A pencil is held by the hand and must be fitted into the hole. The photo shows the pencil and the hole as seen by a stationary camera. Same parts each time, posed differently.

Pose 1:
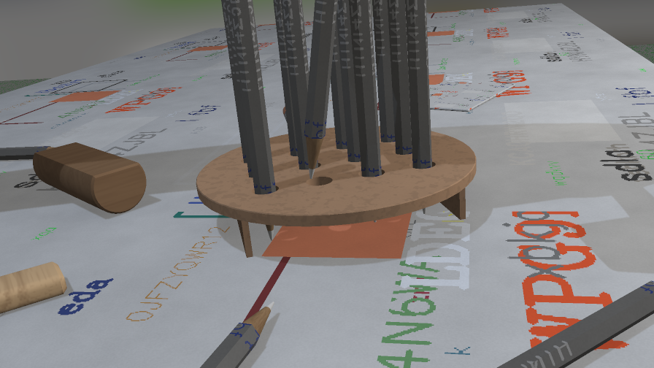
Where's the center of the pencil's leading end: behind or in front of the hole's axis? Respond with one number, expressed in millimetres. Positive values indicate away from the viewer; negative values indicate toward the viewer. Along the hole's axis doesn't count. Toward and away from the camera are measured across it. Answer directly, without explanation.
0.7
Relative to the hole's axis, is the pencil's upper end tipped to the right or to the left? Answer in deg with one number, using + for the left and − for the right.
-10.0
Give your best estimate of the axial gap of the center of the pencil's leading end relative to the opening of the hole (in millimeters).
1.4 mm

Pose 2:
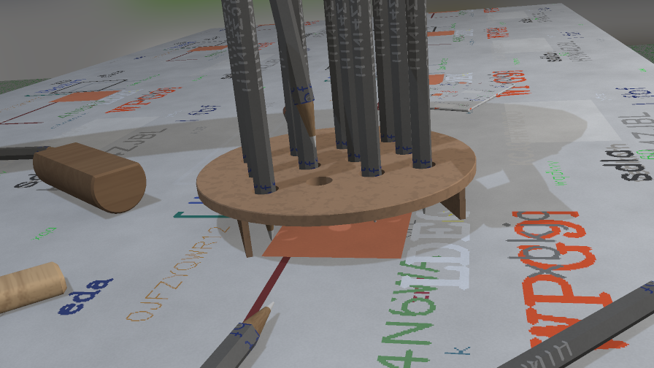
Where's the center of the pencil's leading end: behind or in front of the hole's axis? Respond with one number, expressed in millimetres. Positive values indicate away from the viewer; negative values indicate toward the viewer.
7.4
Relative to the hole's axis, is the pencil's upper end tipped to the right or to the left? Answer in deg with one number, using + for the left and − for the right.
7.6
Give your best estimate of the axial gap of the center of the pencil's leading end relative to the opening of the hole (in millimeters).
14.8 mm

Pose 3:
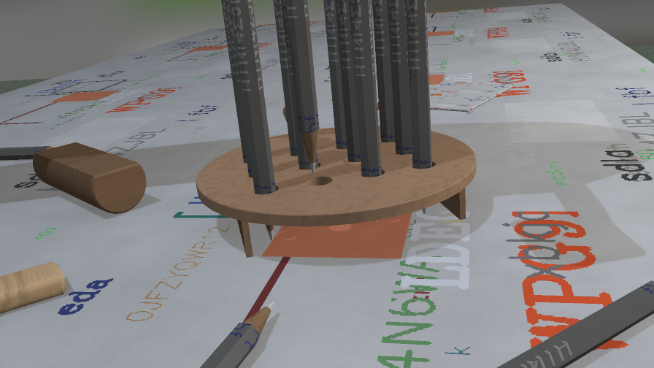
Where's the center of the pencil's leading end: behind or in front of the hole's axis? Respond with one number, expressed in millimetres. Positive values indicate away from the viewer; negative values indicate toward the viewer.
5.0
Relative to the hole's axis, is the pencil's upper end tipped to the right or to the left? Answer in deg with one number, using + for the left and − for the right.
-0.1
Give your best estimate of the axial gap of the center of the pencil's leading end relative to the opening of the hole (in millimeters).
2.7 mm

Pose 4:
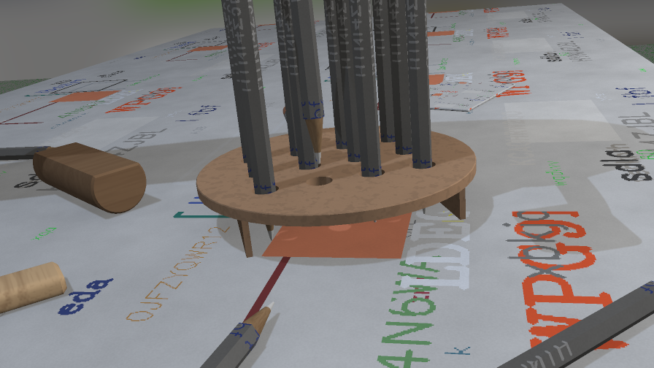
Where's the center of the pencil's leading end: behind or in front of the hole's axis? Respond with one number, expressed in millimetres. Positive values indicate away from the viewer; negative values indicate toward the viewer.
-1.7
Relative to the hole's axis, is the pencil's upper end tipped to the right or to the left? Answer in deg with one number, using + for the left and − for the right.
0.7
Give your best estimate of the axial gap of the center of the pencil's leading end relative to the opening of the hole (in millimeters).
9.2 mm
